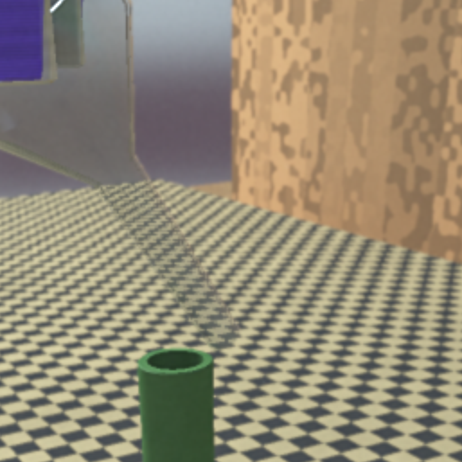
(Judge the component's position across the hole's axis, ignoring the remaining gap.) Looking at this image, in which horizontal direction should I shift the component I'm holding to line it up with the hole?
To the left.

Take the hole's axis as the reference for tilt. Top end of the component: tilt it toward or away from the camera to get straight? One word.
away

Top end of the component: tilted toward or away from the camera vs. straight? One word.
toward

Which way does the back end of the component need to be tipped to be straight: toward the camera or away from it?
The back end needs to be tipped away from the camera.

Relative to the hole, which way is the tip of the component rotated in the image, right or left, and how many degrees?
Right, 28 degrees

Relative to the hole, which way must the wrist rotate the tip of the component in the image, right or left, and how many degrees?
Left, 28 degrees

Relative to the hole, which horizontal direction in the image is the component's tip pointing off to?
Right

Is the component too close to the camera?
No.
